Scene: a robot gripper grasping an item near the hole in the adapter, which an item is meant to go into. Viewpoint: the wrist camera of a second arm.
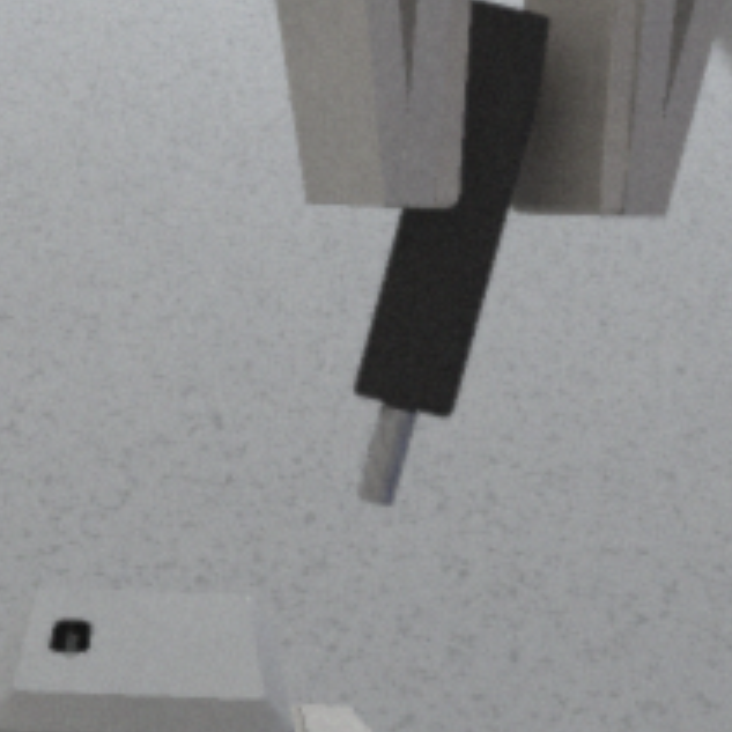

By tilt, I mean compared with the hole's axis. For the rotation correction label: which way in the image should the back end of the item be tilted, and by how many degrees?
Left, 12.2°
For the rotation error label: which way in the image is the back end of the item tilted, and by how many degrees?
Right, 12.2°
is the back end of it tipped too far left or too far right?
right
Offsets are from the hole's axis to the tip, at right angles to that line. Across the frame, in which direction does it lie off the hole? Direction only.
right
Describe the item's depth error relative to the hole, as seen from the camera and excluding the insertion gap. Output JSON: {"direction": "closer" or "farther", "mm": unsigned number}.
{"direction": "farther", "mm": 2.5}
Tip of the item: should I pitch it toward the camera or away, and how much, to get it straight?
Away, 7.9°
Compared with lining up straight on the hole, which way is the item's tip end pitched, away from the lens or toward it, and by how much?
Toward the lens, 7.9°
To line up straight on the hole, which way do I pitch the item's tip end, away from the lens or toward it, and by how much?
Away from the lens, 7.9°
